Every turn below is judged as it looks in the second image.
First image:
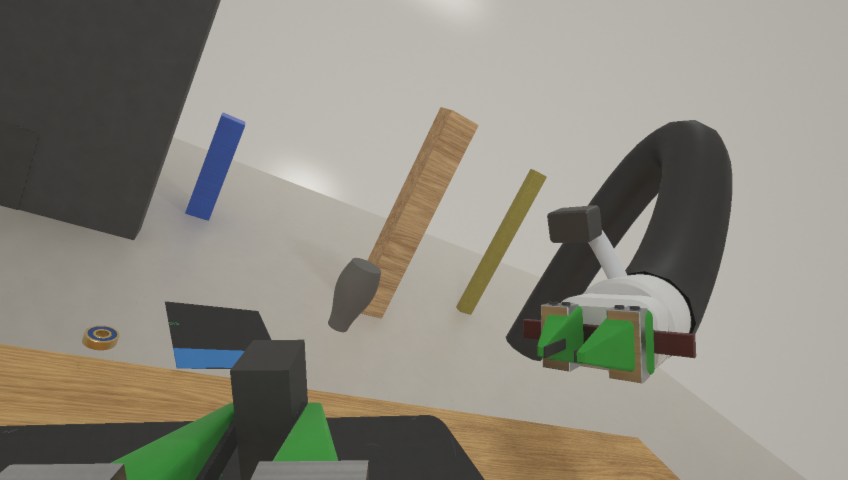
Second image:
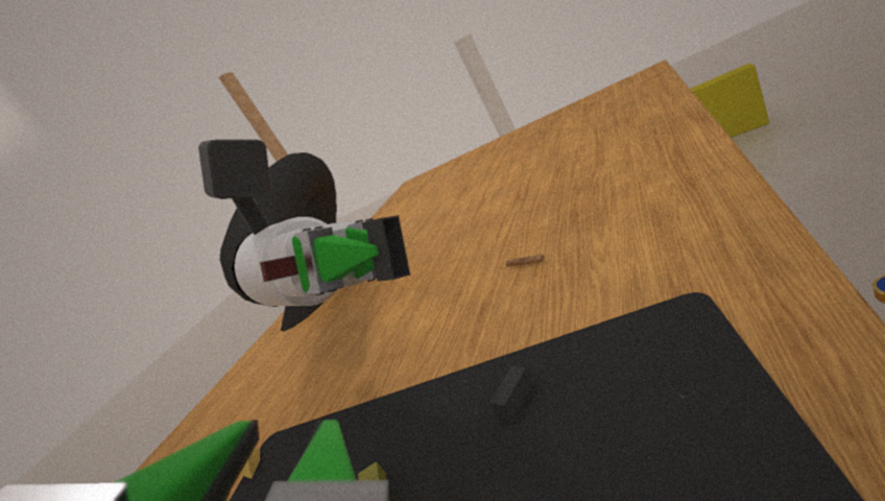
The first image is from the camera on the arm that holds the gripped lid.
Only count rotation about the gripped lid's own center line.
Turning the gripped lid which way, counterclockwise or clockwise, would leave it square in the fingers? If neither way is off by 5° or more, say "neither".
neither
